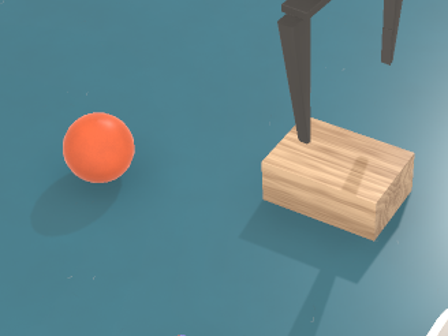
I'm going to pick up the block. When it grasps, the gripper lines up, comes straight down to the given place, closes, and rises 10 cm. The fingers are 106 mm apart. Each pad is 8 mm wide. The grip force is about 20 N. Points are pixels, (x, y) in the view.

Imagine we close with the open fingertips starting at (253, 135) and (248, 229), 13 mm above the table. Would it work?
No.
